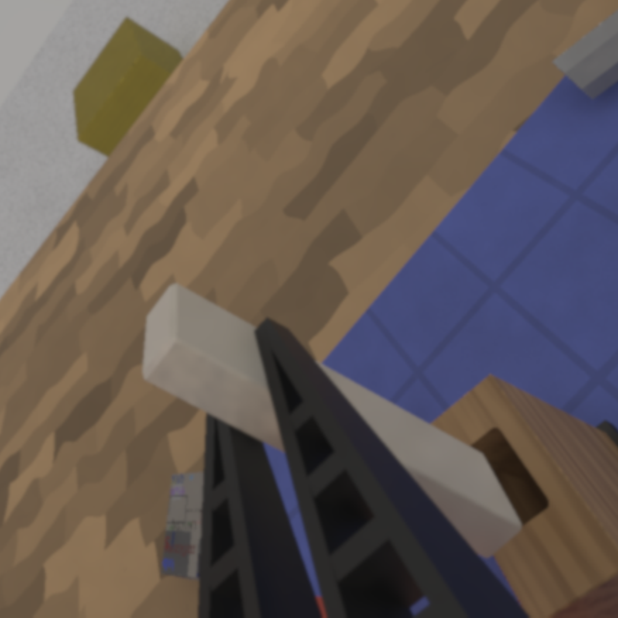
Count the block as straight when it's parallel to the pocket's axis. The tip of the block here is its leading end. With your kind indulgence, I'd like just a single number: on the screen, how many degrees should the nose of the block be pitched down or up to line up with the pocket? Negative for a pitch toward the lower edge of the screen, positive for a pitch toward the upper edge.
+6°
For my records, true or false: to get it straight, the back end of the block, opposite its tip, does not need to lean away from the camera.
True
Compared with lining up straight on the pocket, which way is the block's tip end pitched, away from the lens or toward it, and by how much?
Toward the lens, 13°
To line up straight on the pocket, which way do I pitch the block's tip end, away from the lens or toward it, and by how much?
Away from the lens, 13°
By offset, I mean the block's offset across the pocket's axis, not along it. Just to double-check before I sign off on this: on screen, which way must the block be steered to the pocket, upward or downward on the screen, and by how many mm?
Upward, 6.6 mm
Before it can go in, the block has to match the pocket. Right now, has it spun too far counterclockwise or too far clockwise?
counterclockwise
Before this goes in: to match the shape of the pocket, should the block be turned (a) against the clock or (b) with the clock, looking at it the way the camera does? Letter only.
b
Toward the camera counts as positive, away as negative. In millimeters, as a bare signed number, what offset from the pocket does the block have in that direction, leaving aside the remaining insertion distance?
4.0
